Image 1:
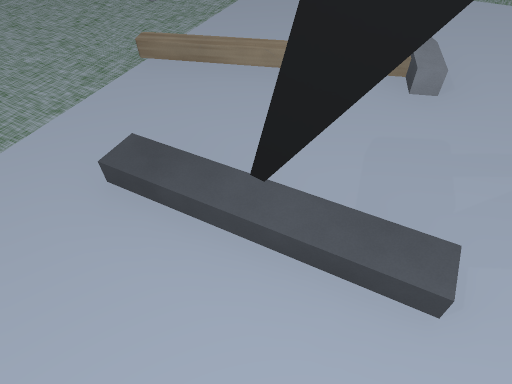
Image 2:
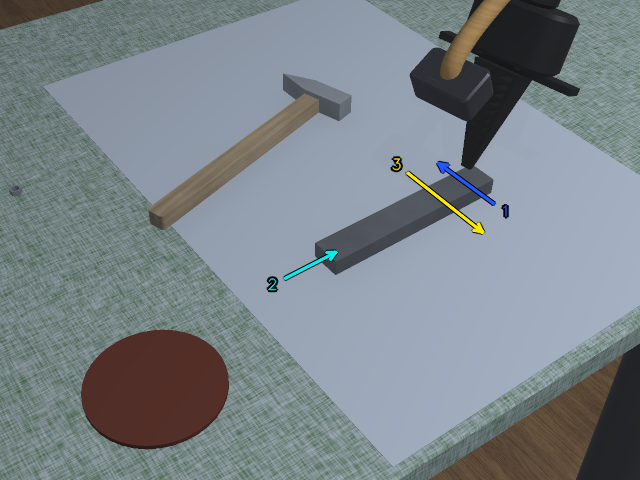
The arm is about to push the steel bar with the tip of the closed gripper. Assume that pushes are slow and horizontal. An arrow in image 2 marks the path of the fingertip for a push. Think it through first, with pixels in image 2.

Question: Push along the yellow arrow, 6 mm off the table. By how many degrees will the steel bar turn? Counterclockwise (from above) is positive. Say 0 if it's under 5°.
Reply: Center of mass: (407, 216)
Path: (407, 173) to (482, 231)
Looking along the push, its line passes 41 mm left of the center of mass.
Pushing on the left turns it clockwise.
Answer: -38
